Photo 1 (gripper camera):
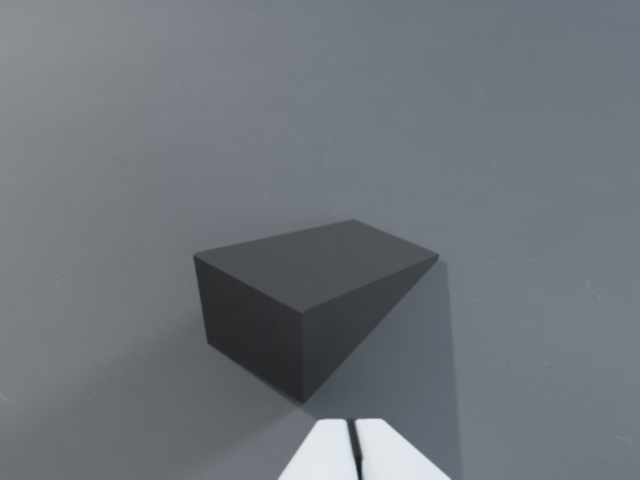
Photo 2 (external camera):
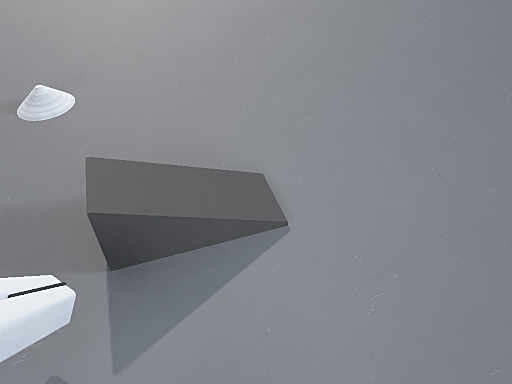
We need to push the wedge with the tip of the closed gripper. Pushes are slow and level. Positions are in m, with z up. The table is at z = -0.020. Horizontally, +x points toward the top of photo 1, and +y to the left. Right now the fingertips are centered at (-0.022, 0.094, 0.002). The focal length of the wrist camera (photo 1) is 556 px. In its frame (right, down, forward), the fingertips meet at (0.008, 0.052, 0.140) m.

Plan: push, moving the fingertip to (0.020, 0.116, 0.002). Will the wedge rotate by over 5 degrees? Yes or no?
Yes
